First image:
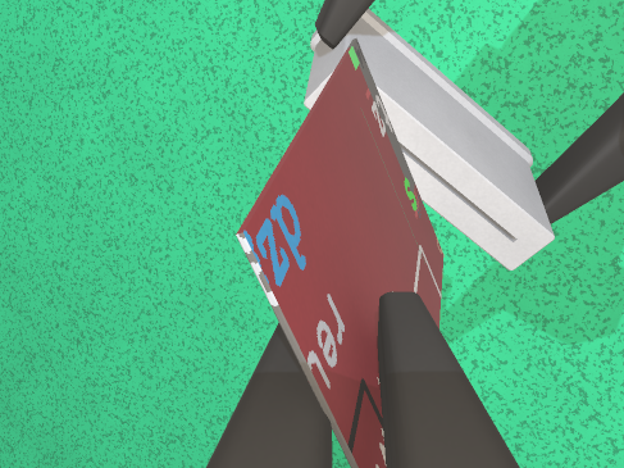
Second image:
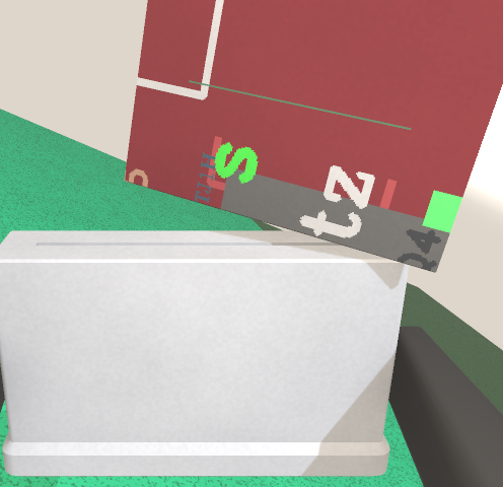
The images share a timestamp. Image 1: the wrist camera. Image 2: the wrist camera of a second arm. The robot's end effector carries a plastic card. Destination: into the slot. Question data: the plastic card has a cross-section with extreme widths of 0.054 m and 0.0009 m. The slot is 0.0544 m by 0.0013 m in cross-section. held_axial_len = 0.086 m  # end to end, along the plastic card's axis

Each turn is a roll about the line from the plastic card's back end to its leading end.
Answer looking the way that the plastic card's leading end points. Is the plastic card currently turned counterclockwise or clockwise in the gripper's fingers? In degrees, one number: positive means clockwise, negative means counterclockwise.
-23

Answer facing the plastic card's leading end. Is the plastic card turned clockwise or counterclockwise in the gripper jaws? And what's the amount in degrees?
Clockwise, 23°

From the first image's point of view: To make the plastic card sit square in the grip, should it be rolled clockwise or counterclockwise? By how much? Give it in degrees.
Clockwise, 23°
